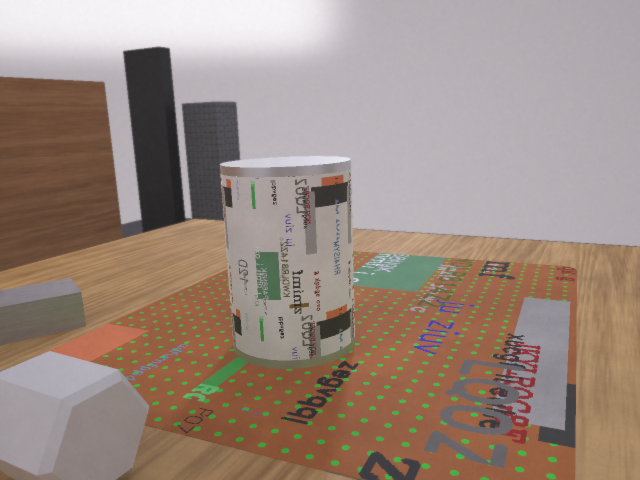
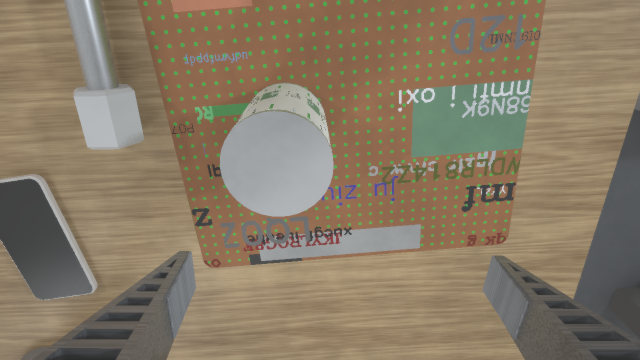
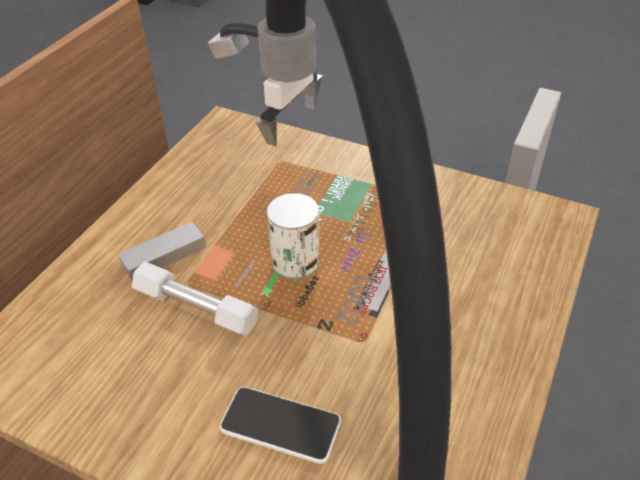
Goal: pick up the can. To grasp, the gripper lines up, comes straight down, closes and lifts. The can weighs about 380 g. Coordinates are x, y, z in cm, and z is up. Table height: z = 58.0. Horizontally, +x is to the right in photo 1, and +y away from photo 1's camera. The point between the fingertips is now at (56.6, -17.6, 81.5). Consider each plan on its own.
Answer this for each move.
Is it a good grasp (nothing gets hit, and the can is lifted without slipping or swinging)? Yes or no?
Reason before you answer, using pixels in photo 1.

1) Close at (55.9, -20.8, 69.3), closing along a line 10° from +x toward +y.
Open fingertips: (194, 159) and (362, 151)
Their height above the table: 11.3 cm
Way in: clear.
Between the pads: nothing. They close 0.3 cm short of it.
Answer: No

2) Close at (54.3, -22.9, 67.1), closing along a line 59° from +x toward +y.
Open fingertips: (187, 214) and (299, 188)
Their height above the table: 9.1 cm
Way in: a finger hits the can at (308, 158).
Answer: No
